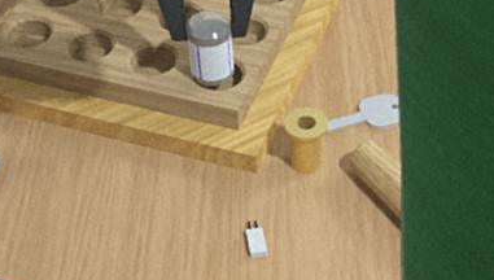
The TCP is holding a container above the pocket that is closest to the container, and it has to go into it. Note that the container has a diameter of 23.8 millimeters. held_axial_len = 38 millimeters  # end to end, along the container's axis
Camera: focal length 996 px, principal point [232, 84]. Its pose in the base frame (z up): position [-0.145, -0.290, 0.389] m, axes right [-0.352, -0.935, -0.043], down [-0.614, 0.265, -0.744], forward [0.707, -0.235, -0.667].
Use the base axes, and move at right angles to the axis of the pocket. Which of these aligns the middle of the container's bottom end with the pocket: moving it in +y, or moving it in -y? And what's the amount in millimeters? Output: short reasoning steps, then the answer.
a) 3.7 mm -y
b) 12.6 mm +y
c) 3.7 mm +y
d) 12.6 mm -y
Move right ≈ 3.5 mm, along [-0.30, -0.96, 0.00]
Move away from the camera ≈ 1.1 mm, along [0.96, -0.30, 0.00]
y: 3.5 × -0.96 + 1.1 × -0.3 = -3.7 mm
So: a
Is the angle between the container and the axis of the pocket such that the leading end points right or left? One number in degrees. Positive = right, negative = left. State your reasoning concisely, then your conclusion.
Leading end at [212, 73]
30 mm back along its center line: [208, 32]
If it were straight, that would be at [209, 31]
The difference has a component of 0.7 px left
At about 1.85 px/mm, that's 0.7 / 1.85 = 0.4 mm
Its rear end leans asin(0.4 / 30) = 1° that way, so its leading end points right
So: 1
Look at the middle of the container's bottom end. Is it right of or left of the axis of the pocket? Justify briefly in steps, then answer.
Leading end at [212, 73], pocket at [218, 72]
Gap along the axis ≈ 0.5 mm
Pushed straight in, it lands at [212, 74]
Its miss has a component of 6.2 px left
Scale that way ≈ 1.78 px/mm
Offset = 6.2 / 1.78 = 3.5 mm
So: Left
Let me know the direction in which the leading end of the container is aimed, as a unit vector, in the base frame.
[0.02, -0.02, -1.00]
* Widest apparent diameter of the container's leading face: 35 px
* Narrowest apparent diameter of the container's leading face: 24 px
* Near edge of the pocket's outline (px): [220, 88]
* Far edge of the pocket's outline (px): [217, 57]
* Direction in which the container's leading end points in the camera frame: [0.05, 0.72, 0.69]
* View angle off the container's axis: 47 degrees
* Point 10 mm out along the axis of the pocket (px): [217, 59]
